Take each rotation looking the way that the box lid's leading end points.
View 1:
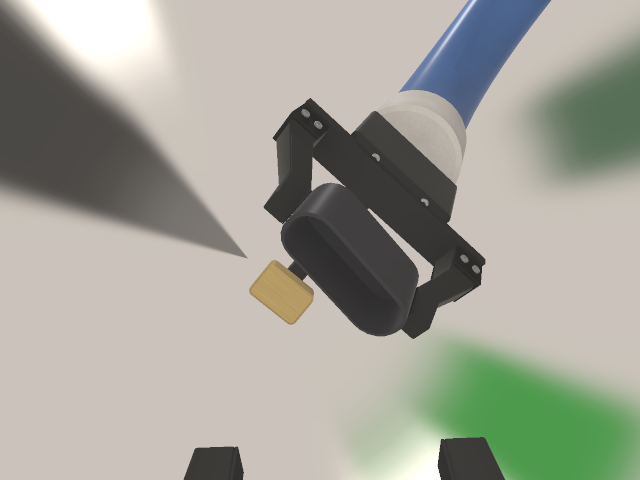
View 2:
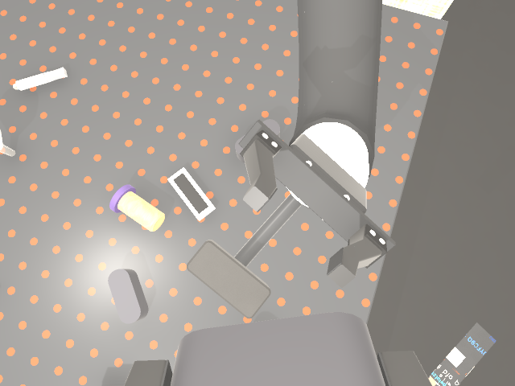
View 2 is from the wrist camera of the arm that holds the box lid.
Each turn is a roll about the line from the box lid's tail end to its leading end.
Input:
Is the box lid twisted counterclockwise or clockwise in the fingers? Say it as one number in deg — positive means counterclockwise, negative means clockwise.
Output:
8
